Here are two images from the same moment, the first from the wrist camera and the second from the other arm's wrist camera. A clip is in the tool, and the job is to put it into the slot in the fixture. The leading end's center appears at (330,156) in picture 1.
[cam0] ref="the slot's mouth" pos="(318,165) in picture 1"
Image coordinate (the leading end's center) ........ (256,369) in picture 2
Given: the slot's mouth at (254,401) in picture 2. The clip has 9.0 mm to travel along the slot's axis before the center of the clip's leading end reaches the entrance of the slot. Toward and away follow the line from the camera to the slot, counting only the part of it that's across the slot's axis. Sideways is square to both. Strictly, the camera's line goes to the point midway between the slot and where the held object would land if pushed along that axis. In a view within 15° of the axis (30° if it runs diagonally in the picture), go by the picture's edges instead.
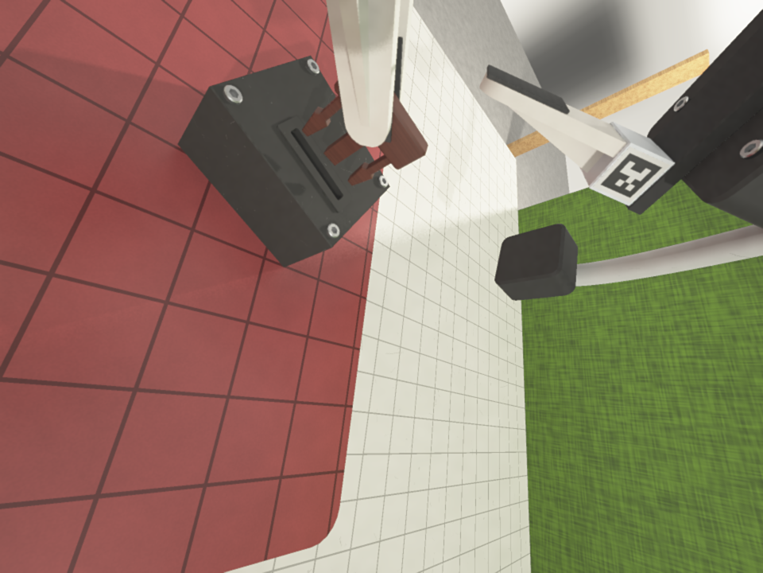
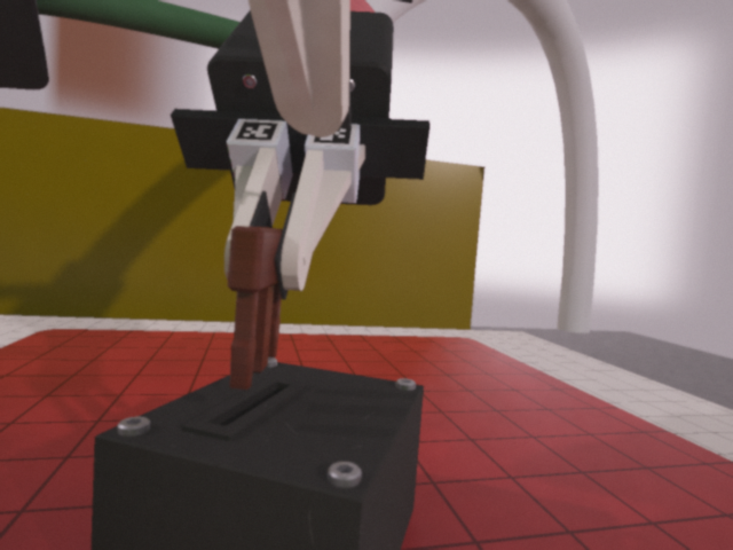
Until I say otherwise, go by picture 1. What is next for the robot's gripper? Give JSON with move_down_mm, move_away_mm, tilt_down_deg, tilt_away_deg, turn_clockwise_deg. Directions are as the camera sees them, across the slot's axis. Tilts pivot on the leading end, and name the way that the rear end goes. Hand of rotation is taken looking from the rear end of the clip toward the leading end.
{"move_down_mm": -0.1, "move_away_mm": 0.0, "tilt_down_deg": -1, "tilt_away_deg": -2, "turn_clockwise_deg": 15}
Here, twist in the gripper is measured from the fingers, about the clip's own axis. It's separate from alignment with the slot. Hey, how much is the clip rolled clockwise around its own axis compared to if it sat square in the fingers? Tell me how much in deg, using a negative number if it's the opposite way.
0
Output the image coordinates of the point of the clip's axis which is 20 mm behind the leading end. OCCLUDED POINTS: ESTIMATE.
(362,134)
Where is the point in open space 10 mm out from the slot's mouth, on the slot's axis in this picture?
(331,155)
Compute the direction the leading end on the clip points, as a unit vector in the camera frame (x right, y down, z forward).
[-0.74, 0.17, 0.65]
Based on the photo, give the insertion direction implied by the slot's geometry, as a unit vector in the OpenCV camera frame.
[-0.71, 0.16, 0.68]
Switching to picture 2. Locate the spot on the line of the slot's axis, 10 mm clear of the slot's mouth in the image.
(256,365)
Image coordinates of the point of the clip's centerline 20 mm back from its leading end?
(261,298)
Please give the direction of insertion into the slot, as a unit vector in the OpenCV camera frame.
[-0.07, 0.99, 0.07]
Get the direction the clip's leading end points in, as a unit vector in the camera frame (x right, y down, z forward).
[-0.10, 0.99, 0.09]
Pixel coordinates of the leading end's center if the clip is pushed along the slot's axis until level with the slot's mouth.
(254,401)
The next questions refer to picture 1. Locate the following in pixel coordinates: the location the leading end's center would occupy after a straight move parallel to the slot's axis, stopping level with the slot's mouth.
(318,165)
